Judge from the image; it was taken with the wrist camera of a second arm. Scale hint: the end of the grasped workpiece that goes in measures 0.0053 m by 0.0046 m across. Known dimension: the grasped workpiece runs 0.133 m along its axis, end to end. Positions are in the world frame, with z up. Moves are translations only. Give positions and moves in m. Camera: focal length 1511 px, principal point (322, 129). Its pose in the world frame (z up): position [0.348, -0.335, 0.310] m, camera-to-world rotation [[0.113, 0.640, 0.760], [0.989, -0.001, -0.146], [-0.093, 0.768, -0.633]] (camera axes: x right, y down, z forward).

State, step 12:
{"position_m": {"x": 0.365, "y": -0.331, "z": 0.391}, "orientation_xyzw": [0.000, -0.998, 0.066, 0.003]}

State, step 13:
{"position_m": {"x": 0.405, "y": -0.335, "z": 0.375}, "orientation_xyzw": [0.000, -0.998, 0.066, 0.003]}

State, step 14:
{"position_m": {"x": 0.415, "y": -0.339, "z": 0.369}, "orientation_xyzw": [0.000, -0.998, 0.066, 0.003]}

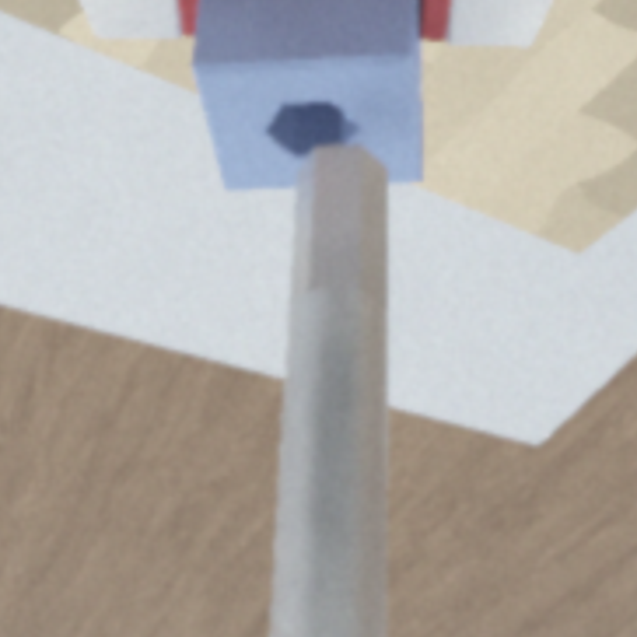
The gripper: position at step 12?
{"x": 0.365, "y": -0.331, "z": 0.391}

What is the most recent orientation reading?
[0.000, -0.998, 0.066, 0.003]

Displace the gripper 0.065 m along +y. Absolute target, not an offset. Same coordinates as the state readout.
{"x": 0.415, "y": -0.274, "z": 0.369}
